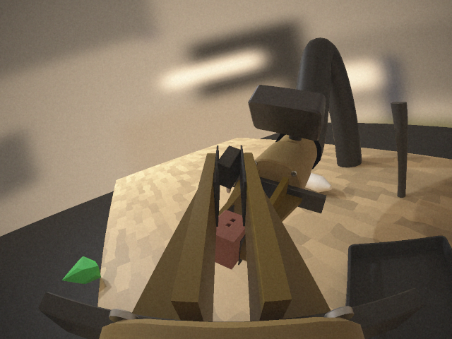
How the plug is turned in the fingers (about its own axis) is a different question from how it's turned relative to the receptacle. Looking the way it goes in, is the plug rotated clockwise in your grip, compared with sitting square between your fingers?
Yes
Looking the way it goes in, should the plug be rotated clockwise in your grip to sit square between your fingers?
No
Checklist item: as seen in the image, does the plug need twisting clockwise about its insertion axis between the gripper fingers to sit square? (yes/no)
No
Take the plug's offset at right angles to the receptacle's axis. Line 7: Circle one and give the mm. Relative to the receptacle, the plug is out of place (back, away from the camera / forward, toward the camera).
Forward, toward the camera, 3.6 mm
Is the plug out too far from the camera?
No
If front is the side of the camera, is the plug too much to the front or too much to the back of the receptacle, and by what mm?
Too much to the front, 3.6 mm.
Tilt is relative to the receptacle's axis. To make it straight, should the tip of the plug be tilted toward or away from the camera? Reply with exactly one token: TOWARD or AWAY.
TOWARD
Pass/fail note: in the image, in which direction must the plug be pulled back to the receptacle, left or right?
Right
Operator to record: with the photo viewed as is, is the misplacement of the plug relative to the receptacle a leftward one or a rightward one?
Leftward
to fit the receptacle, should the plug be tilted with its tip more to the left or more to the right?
left
